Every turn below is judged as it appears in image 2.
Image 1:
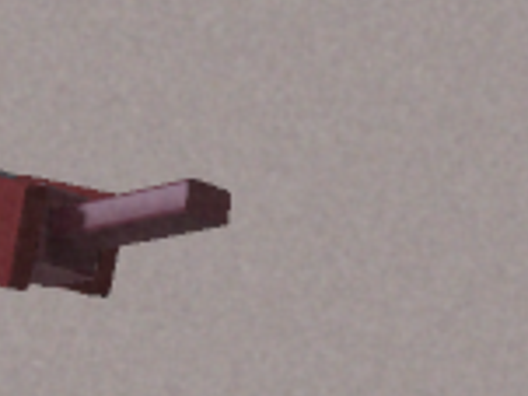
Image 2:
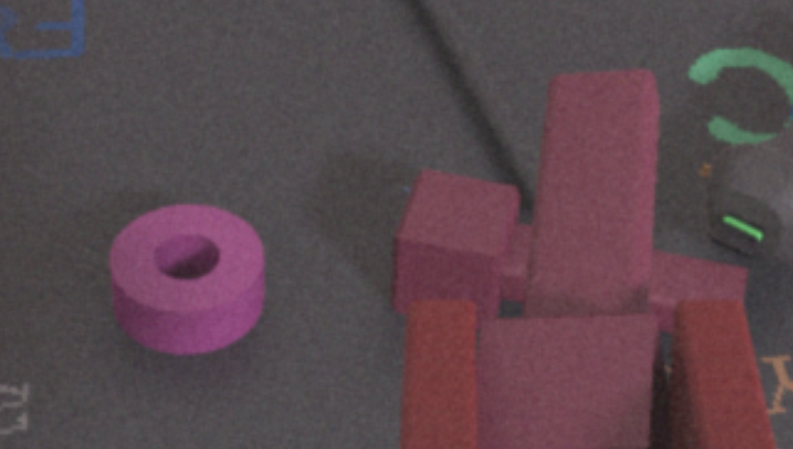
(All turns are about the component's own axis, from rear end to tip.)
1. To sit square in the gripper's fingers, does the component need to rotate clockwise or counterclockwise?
Clockwise
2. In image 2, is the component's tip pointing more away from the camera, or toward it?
Away
